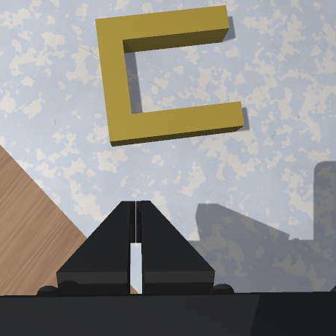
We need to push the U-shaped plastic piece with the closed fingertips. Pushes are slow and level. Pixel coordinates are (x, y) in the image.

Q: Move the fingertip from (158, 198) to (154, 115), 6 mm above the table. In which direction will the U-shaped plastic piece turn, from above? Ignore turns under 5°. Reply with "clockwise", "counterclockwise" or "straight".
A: straight
